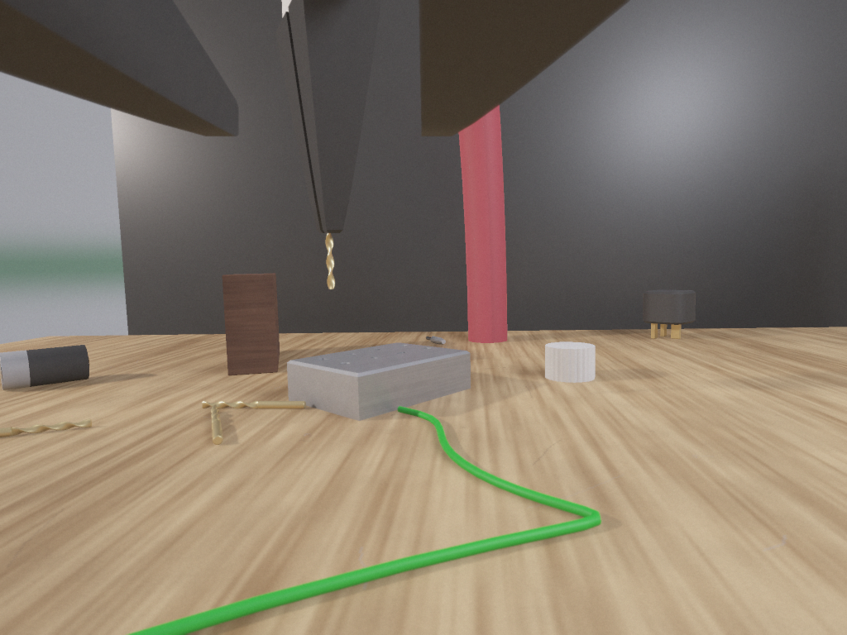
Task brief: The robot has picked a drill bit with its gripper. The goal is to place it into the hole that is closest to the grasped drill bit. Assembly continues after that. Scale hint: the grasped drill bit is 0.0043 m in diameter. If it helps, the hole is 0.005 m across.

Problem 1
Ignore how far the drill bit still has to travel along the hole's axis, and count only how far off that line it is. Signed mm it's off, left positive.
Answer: 5.8 mm
